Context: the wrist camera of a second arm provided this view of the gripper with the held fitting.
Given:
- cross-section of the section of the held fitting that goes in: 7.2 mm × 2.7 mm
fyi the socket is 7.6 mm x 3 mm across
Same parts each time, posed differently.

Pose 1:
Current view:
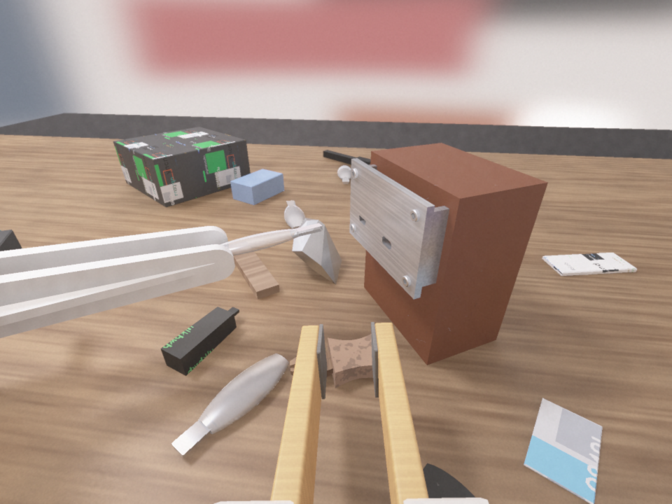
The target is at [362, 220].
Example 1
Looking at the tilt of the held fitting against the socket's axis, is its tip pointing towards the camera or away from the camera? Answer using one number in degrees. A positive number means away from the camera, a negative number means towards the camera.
-8

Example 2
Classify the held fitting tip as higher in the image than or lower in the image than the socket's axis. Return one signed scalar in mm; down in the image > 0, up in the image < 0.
-0.7

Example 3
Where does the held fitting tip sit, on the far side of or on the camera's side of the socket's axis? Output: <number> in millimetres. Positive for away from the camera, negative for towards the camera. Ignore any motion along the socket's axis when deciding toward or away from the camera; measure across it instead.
2.4

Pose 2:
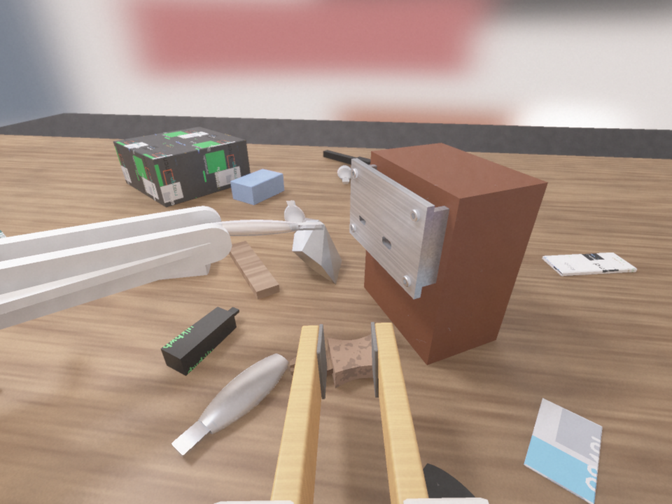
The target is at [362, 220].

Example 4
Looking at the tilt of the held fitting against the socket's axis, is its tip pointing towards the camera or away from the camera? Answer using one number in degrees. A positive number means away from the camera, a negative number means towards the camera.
-7

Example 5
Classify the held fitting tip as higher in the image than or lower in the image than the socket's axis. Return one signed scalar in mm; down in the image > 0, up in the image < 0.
-1.0

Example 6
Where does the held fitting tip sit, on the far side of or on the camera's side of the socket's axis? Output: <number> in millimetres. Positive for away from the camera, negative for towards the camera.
-3.6

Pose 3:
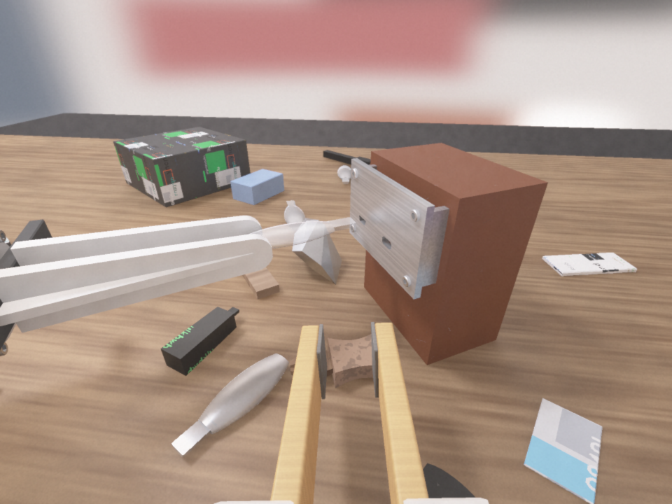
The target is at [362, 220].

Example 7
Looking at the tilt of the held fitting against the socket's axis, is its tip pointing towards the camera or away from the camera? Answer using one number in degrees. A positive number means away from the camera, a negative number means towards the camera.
0

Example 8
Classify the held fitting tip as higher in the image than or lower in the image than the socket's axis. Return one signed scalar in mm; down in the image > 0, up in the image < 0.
0.0

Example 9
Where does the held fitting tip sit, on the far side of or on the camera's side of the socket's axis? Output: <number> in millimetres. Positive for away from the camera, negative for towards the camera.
0.0

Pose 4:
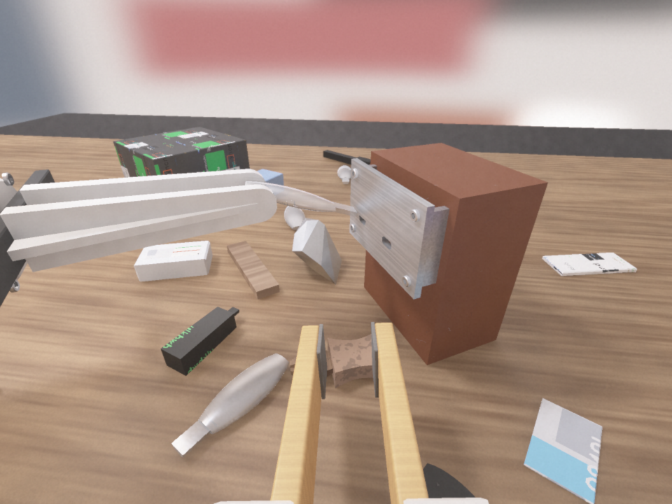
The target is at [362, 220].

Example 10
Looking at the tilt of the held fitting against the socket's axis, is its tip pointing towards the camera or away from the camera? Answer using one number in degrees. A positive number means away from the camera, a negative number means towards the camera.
3

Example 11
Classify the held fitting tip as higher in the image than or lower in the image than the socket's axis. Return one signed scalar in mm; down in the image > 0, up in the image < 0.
-5.0

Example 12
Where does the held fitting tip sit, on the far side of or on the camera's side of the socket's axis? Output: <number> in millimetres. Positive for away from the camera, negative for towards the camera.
4.4

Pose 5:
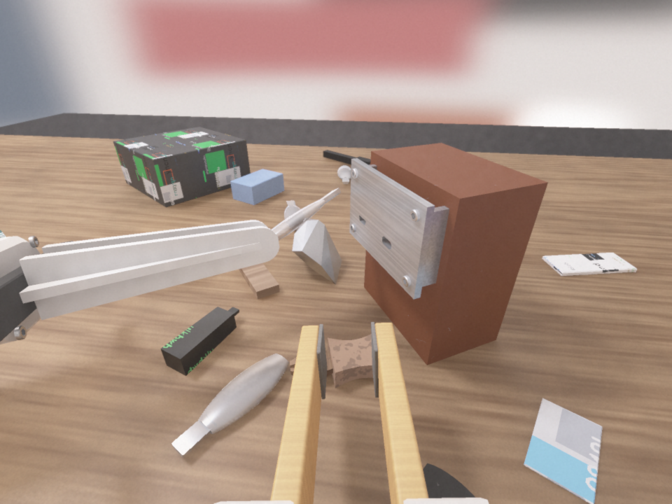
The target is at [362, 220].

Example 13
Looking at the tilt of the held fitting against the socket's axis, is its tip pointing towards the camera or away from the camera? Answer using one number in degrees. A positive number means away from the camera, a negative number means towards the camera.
11

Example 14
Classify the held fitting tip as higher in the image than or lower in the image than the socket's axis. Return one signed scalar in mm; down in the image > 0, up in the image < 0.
-16.9

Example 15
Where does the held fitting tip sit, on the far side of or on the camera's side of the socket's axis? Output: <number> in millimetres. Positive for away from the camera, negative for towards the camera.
15.9

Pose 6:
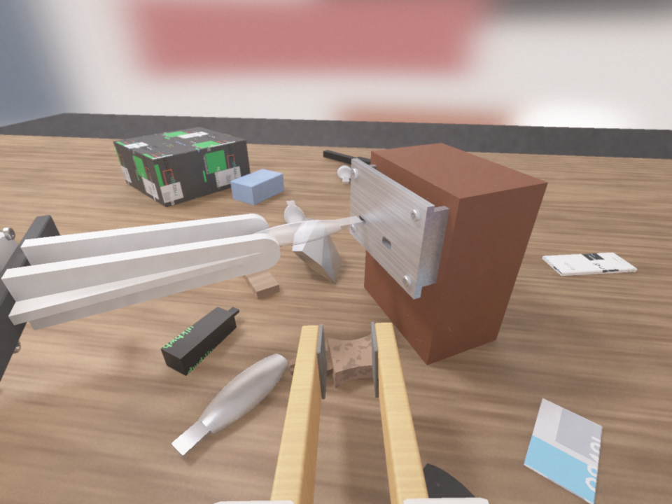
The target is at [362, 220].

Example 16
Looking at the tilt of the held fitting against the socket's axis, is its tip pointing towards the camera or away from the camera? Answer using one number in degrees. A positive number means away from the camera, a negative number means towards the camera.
0

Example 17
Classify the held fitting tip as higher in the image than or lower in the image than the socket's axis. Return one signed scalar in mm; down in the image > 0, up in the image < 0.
0.0

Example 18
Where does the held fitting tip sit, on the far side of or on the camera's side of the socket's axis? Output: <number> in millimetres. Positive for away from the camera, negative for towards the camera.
-0.1

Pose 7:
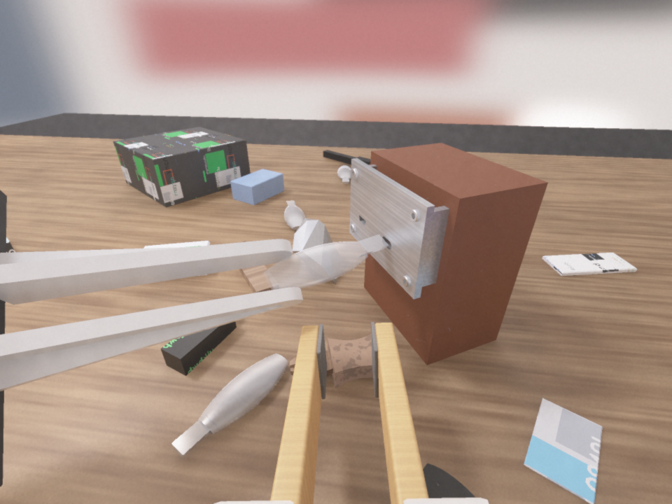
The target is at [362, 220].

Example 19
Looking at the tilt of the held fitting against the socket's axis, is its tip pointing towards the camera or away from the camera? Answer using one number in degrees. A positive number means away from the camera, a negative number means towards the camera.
9

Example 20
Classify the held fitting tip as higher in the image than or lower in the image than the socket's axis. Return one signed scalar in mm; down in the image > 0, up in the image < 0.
11.5

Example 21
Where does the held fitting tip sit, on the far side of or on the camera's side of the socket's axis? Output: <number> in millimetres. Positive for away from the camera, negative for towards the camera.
-19.6

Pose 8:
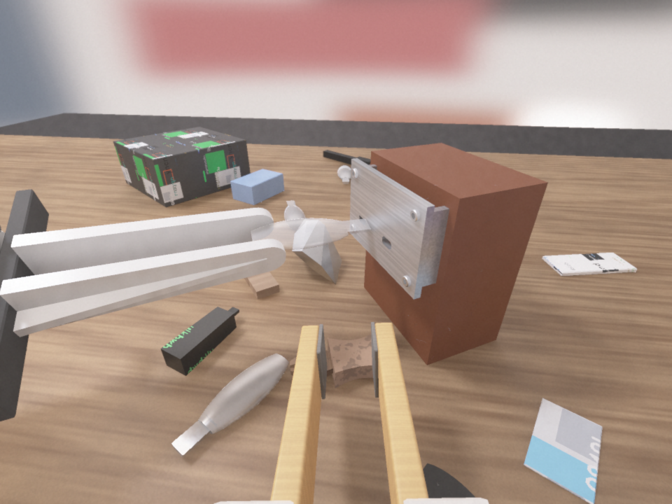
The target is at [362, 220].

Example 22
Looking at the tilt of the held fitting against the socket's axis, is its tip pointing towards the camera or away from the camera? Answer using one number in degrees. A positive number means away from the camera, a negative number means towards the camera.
0

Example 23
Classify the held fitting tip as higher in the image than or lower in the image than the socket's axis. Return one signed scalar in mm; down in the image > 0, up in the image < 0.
2.9

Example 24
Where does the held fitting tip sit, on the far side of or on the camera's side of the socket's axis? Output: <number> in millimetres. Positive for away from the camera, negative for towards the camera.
-5.8
